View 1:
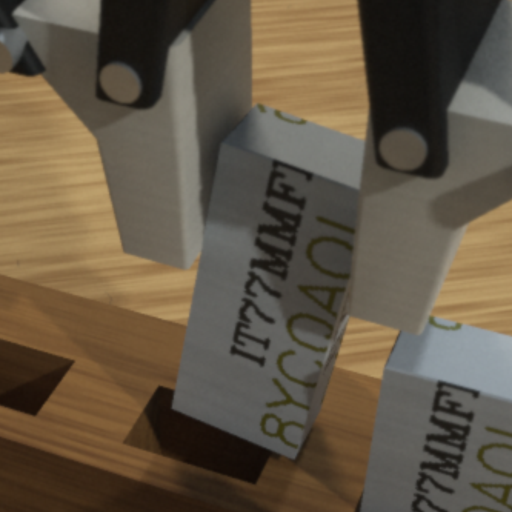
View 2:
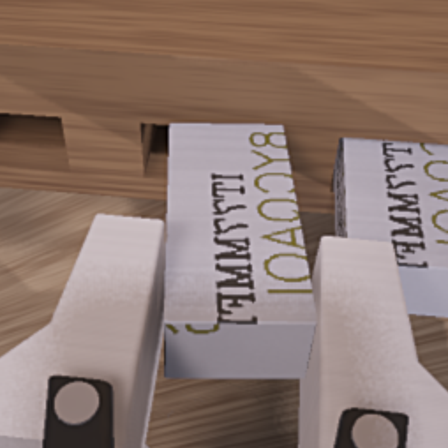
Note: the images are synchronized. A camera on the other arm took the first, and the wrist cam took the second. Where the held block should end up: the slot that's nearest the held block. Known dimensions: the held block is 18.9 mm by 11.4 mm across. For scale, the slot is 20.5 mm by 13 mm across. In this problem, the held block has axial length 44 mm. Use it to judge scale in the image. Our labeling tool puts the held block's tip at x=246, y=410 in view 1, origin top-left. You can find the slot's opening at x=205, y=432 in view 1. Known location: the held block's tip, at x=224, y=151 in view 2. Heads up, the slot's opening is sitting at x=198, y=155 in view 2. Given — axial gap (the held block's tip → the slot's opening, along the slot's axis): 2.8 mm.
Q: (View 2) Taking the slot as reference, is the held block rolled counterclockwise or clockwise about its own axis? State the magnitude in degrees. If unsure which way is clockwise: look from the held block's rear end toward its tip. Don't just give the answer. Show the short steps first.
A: Across its tip, its midline runs from x=169, y=150 to x=278, y=151
Matched to the slot, that would run from x=169, y=151 to x=279, y=150
So it's rolled about 1° clockwise
So: clockwise, 1 degree
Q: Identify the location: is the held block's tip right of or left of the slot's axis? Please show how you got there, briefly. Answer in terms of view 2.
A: Tip at x=224, y=151, slot at x=198, y=155
Gap along the axis ≈ 2.8 mm
Pushed straight in, it lands at x=226, y=140
Its miss has a component of 25.0 px right
Scale that way ≈ 5.63 px/mm
Offset = 25.0 / 5.63 = 4.4 mm
So: right
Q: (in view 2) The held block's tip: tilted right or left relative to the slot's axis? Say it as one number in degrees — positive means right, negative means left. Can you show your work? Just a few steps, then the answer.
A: Tip at x=224, y=151
30 mm back along its center line: x=233, y=275
If it were straight, that would be at x=206, y=285
The difference has a component of 24.5 px right
At about 7.01 px/mm, that's 24.5 / 7.01 = 3.5 mm
Its rear end leans asin(3.5 / 30) = 7° that way, so its tip points left
So: -7
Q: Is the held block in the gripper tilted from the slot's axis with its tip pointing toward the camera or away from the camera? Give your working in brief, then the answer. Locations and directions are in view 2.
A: If it were straight, the held block would be seen about 41° from end-on
It's seen about 36° from end-on
Its rear end leans 41 - 36 = 5° toward the camera, so its tip points away from the camera
So: away
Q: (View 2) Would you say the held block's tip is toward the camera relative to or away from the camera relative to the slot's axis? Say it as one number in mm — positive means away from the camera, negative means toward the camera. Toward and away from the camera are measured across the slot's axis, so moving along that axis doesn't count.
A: -4.4
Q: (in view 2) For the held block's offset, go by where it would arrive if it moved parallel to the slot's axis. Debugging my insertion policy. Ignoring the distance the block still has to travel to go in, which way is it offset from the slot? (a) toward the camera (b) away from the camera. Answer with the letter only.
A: a
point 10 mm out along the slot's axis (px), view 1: x=205, y=383
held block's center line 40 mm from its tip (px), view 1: x=306, y=173
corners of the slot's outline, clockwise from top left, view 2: x=140, y=122, x=257, y=131, x=253, y=186, x=144, y=177
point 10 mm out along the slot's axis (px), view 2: x=191, y=193
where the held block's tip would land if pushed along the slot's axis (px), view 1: x=246, y=424
